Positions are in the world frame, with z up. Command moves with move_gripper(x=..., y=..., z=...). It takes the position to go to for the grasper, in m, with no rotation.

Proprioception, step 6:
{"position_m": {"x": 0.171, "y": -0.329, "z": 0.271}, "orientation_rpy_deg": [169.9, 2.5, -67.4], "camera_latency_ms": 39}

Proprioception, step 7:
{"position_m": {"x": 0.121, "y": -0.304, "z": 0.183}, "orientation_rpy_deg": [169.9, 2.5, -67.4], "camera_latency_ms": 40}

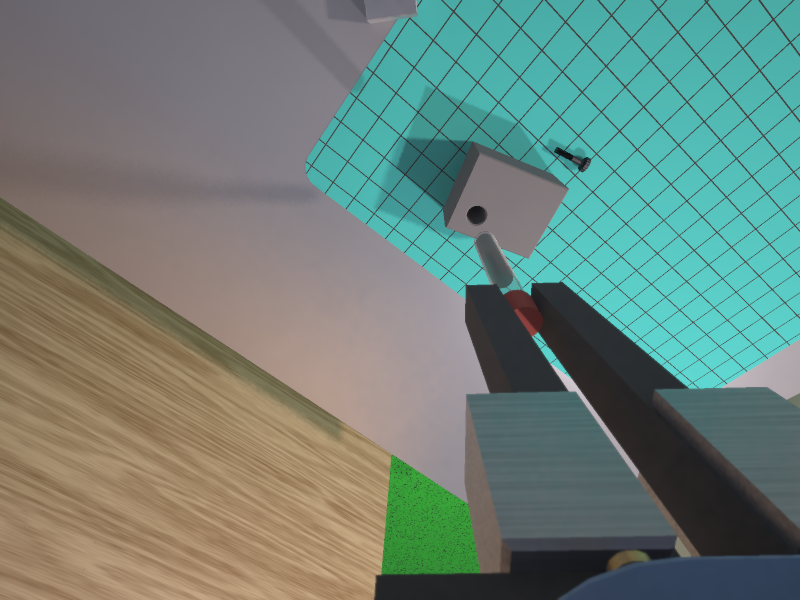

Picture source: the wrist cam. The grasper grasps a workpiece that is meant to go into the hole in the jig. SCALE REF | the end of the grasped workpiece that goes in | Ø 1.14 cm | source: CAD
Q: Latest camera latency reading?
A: 40 ms
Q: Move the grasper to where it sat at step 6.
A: move_gripper(x=0.171, y=-0.329, z=0.271)
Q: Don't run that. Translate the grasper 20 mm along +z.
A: move_gripper(x=0.121, y=-0.304, z=0.203)
